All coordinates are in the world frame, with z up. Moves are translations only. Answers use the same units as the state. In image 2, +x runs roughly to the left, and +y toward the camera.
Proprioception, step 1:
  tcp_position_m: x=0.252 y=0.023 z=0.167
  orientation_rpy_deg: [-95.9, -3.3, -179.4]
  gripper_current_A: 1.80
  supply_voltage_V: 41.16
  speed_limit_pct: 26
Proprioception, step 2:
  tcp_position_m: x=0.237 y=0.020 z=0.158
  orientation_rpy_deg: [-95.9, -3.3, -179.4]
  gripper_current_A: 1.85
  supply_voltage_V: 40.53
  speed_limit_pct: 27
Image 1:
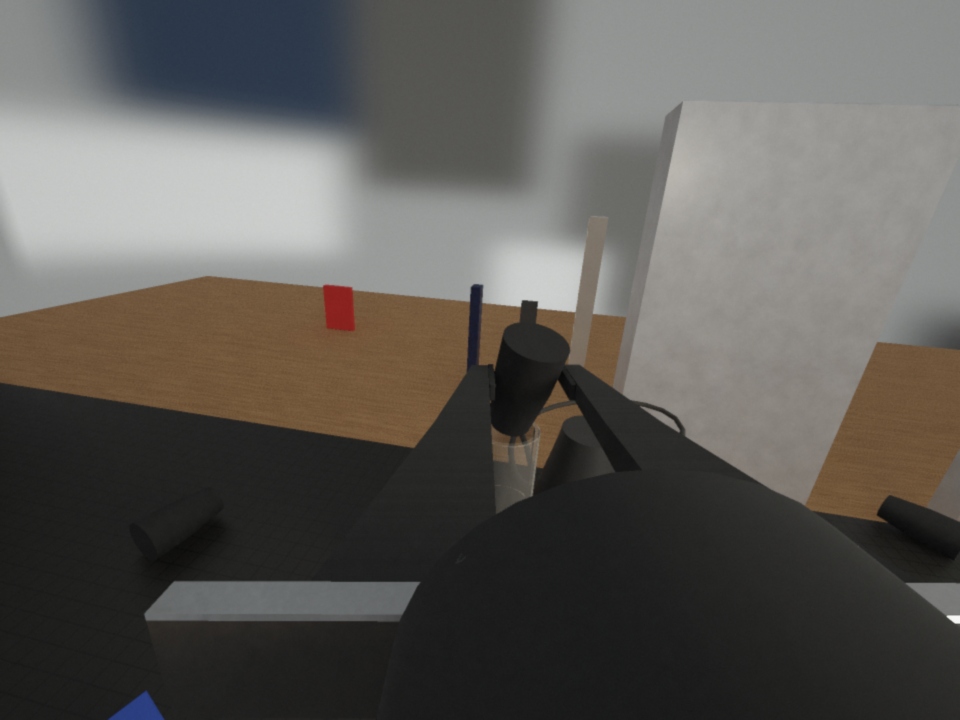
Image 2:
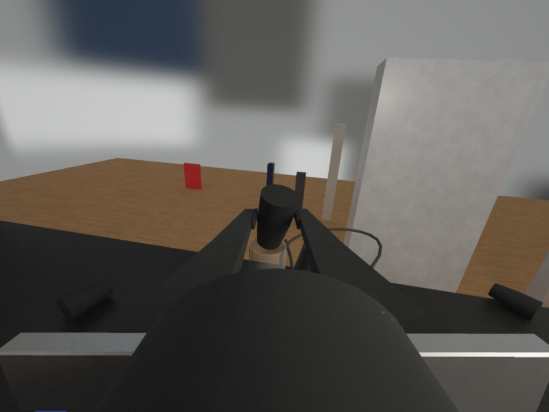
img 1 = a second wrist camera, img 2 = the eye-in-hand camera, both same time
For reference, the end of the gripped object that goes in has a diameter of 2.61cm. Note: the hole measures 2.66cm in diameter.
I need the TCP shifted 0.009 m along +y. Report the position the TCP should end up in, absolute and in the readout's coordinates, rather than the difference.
x=0.237 y=0.029 z=0.158
